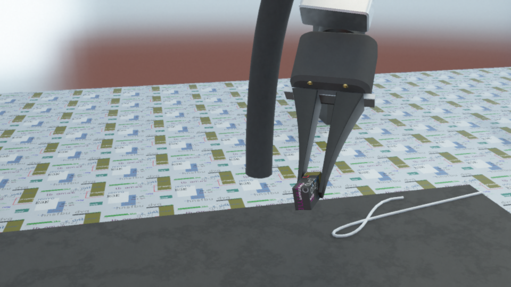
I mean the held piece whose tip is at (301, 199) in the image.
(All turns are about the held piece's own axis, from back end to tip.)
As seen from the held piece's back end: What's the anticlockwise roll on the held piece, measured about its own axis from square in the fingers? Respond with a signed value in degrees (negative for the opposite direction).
-12
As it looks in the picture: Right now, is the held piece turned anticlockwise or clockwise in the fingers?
Anticlockwise
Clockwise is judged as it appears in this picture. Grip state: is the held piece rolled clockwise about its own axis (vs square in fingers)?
No
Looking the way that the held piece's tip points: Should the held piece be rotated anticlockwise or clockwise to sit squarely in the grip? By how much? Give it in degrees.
12° anticlockwise
